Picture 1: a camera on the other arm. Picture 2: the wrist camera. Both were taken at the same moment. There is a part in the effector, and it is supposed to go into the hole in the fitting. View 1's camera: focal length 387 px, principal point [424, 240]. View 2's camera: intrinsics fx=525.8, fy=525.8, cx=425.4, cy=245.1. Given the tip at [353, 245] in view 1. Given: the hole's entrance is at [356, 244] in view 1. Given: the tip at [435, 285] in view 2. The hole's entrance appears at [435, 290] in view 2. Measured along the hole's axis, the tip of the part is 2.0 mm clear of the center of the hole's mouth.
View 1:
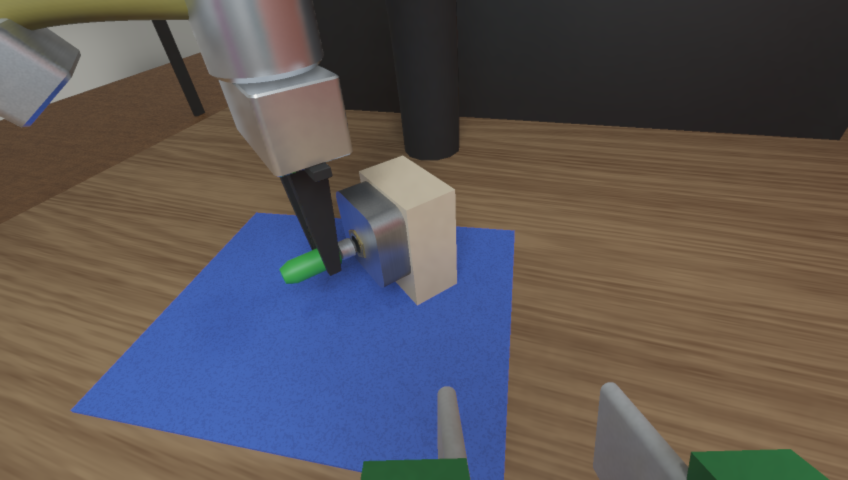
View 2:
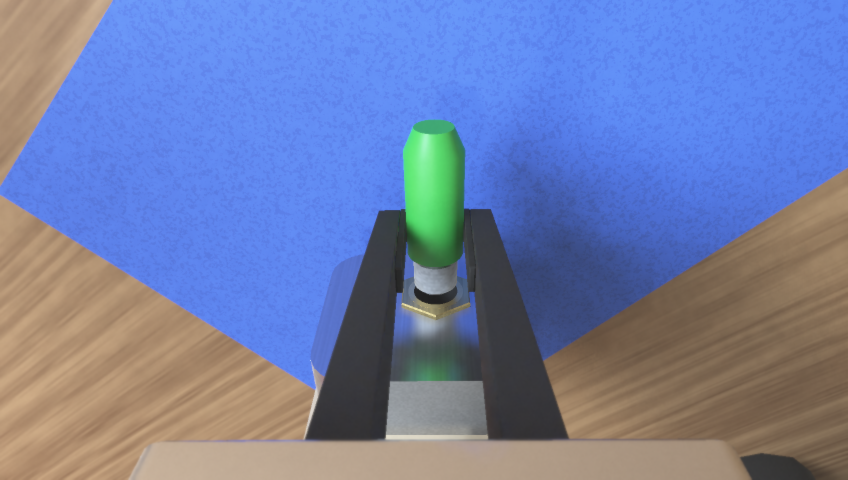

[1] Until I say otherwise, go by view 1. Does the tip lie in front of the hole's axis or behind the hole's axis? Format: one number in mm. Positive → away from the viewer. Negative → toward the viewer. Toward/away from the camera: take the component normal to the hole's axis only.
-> 0
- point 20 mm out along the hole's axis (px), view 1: [331, 254]
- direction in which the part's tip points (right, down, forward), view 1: [0.83, -0.39, 0.41]
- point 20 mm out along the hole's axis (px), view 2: [435, 240]
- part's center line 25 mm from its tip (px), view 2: [434, 221]
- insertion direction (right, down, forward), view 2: [0.02, 0.84, 0.55]
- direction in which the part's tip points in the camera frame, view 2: [0.02, 0.83, 0.55]
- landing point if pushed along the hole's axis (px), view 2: [435, 290]
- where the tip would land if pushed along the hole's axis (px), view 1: [356, 244]
